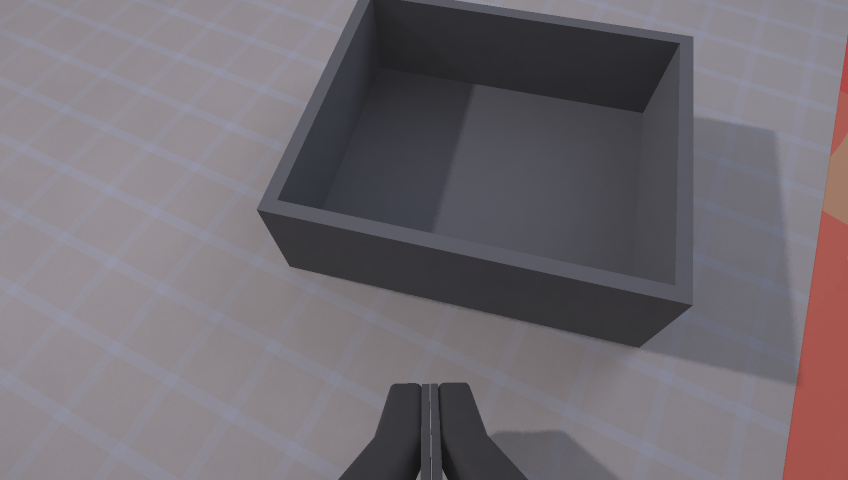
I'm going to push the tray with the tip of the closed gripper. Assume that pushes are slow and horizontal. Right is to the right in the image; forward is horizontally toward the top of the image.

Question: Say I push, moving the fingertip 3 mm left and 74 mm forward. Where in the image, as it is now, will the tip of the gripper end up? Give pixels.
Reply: [418, 151]

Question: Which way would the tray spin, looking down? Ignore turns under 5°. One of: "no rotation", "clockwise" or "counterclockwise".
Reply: clockwise
